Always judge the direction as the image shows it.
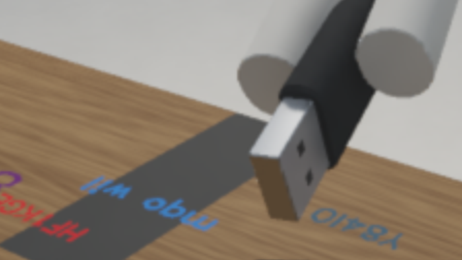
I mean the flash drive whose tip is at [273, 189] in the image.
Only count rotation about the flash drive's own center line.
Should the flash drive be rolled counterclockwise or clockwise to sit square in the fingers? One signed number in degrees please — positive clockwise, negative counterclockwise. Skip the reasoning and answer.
-13
